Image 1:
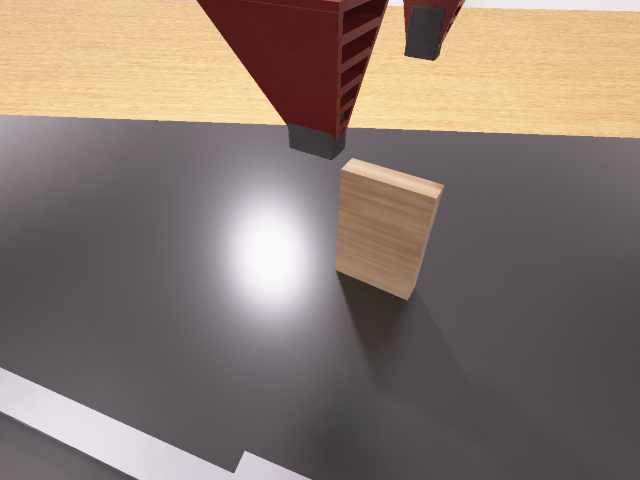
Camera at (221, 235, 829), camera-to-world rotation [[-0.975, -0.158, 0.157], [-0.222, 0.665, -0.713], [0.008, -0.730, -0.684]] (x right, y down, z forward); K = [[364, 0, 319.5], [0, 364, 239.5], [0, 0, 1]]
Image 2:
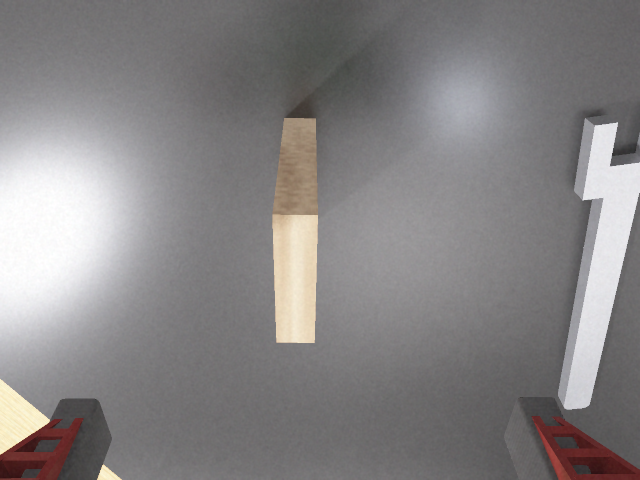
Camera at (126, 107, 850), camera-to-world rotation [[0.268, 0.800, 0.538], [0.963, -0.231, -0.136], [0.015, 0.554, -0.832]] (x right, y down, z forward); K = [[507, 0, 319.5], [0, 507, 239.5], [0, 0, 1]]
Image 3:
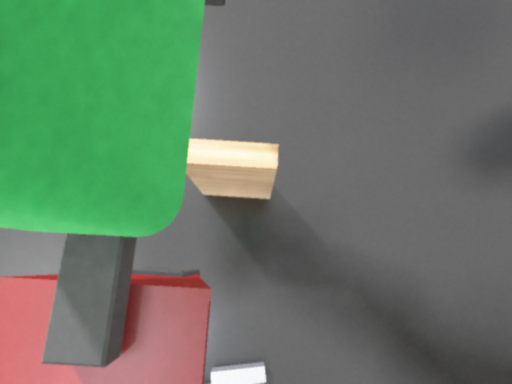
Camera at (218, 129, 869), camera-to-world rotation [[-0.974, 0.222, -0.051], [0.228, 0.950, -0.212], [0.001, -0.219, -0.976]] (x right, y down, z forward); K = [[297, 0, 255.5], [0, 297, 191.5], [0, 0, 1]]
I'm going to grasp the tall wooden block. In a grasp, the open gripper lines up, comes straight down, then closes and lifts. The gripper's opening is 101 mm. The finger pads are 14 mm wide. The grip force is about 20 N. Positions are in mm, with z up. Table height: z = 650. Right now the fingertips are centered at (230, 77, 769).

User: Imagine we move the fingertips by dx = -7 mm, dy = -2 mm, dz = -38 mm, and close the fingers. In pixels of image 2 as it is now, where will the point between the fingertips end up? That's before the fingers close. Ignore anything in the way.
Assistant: (297, 300)

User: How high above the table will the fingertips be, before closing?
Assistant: 82 mm

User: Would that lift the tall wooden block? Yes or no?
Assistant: No

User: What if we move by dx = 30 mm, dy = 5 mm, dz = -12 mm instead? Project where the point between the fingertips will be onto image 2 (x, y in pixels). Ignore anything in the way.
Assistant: (353, 440)

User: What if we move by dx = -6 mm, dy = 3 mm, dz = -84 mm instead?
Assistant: (312, 220)

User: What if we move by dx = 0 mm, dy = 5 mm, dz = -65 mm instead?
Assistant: (322, 261)

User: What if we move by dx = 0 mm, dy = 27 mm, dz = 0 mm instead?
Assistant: (414, 398)

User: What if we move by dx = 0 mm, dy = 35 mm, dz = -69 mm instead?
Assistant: (404, 235)

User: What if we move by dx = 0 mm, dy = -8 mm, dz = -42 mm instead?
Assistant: (286, 313)

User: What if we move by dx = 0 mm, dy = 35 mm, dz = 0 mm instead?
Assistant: (448, 391)

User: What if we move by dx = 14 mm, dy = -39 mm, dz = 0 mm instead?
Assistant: (186, 475)
